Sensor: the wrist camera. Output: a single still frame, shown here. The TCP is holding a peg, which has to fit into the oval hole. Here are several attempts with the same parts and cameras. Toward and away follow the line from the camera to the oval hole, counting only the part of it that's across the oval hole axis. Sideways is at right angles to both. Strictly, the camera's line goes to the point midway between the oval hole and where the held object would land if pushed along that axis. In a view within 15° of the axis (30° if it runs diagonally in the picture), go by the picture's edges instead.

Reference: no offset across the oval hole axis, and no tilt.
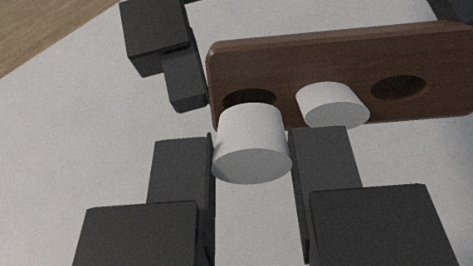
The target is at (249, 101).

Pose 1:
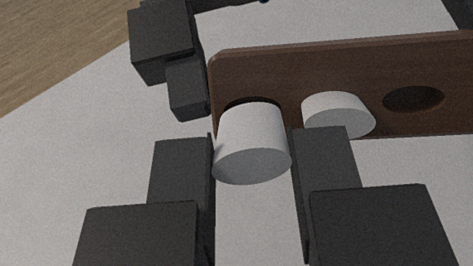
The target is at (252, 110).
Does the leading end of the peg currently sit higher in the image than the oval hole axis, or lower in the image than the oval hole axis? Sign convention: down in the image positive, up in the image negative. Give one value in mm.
0
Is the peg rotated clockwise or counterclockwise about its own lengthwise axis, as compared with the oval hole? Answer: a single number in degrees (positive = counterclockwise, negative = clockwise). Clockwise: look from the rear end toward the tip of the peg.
5
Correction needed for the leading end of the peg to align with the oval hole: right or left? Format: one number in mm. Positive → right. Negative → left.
0

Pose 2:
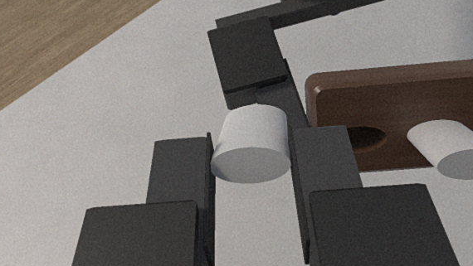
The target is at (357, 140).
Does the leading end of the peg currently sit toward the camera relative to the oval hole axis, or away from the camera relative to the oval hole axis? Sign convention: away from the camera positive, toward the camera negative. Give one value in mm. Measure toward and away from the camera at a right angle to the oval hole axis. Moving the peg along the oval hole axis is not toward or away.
-20
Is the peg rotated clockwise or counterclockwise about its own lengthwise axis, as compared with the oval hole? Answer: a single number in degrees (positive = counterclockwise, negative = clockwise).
0
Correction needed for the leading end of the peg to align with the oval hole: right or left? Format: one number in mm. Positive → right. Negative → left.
27

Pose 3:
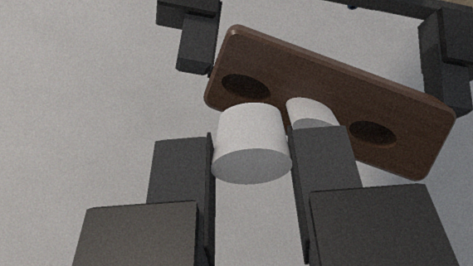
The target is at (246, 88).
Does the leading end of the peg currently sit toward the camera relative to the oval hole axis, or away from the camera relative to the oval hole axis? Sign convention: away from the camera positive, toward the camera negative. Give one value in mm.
2
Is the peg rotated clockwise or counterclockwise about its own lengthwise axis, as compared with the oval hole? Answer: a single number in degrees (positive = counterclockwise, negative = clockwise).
26
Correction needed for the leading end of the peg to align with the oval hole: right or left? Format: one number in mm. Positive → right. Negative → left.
-1

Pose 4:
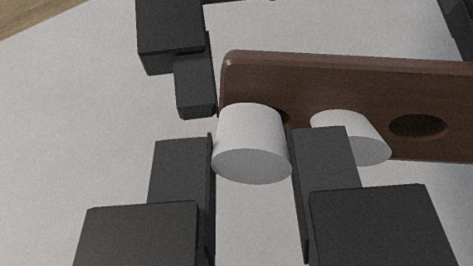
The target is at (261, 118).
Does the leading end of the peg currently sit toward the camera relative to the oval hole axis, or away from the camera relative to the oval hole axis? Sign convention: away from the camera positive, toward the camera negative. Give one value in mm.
-3
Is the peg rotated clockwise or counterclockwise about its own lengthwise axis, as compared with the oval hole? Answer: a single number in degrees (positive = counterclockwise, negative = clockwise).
-2
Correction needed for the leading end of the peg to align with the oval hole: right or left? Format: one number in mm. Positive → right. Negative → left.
3

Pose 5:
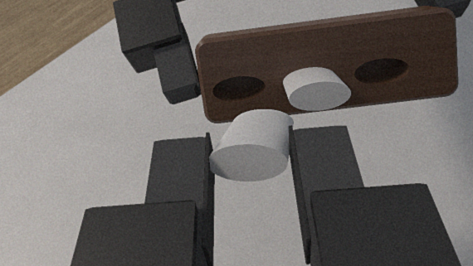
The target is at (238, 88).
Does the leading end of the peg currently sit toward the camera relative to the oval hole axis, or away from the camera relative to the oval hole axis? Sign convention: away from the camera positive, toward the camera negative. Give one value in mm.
5
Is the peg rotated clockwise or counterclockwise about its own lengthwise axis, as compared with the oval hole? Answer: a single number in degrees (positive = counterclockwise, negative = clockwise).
-3
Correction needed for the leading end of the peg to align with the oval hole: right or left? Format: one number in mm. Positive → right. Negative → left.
-8

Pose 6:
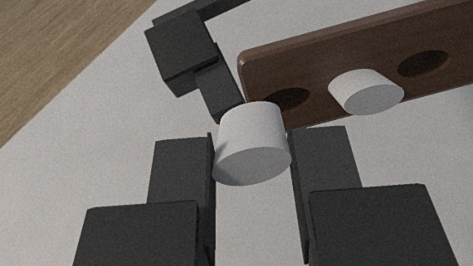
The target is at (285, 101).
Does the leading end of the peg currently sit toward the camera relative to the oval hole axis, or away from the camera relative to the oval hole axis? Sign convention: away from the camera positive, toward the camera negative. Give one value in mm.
-6
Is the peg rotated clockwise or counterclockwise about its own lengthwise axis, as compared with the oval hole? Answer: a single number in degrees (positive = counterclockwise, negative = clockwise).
0
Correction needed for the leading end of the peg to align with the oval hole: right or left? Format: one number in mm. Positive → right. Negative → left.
13

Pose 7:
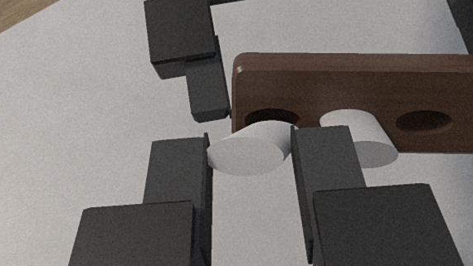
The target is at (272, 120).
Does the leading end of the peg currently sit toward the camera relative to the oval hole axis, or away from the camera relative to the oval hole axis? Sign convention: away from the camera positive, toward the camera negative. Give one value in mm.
-2
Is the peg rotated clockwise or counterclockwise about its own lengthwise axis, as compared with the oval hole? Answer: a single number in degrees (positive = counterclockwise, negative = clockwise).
6
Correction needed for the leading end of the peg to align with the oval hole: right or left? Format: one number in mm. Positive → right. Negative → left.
1
